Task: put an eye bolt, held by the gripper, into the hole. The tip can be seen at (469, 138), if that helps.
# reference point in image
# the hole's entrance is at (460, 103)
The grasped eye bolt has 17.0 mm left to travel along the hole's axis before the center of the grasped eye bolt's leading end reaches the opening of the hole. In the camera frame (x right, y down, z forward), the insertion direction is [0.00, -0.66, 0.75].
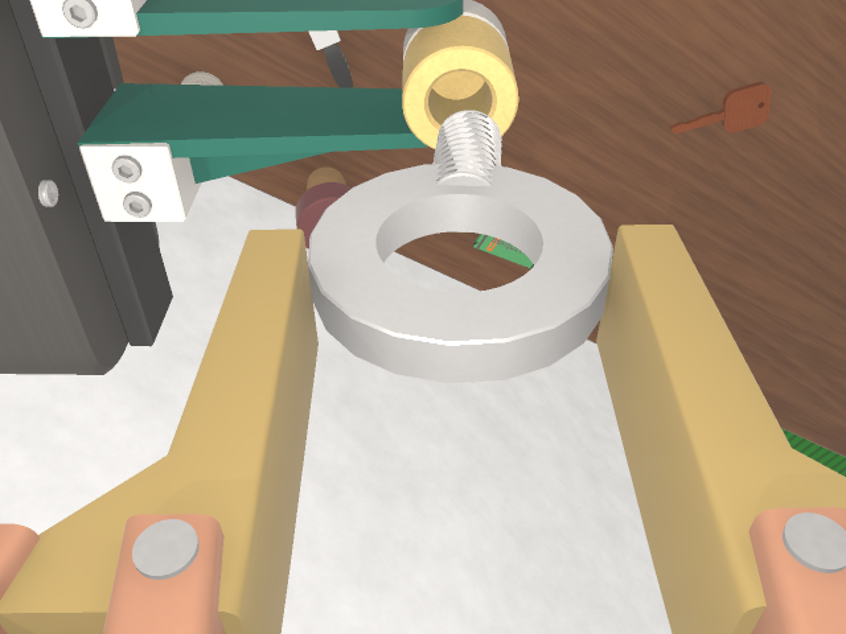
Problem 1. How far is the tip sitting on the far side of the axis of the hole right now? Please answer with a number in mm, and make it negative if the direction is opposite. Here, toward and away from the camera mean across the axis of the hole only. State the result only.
-2.6
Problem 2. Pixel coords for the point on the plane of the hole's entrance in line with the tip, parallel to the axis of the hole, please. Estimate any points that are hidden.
(463, 89)
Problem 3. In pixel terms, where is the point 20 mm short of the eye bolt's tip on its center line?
(462, 211)
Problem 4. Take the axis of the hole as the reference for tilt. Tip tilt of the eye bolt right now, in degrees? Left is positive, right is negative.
-5.6°
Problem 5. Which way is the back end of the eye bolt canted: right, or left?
It's canted left.
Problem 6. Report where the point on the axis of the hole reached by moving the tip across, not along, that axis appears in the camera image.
(465, 153)
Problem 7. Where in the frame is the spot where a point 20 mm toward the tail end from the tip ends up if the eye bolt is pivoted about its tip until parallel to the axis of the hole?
(477, 210)
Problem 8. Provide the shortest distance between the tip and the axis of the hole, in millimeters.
2.7
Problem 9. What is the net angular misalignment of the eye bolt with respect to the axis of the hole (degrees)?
5.6
